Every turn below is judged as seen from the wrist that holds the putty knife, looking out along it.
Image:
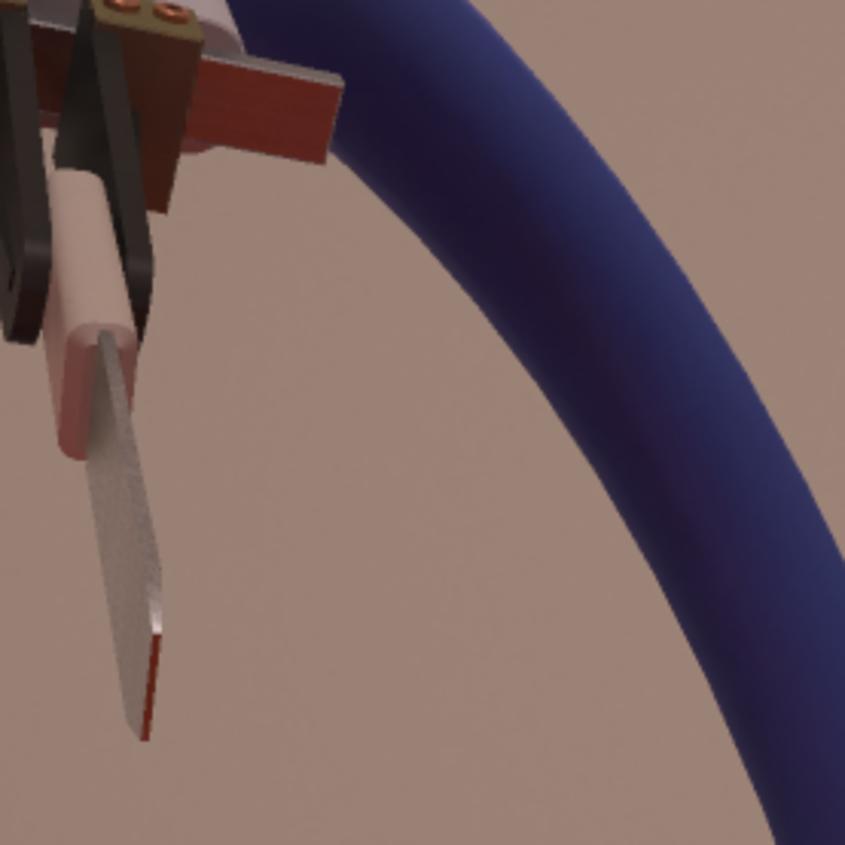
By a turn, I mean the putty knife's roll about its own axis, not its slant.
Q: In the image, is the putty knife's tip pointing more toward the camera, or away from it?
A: Toward

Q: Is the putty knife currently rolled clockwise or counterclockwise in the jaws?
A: Clockwise
